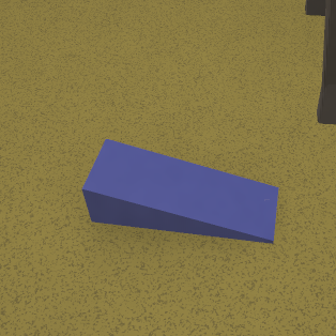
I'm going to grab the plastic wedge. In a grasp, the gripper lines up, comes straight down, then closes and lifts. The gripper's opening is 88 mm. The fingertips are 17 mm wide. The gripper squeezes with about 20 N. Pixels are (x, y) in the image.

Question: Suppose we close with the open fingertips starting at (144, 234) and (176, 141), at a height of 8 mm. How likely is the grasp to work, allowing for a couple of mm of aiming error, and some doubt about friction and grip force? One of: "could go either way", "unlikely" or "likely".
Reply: likely
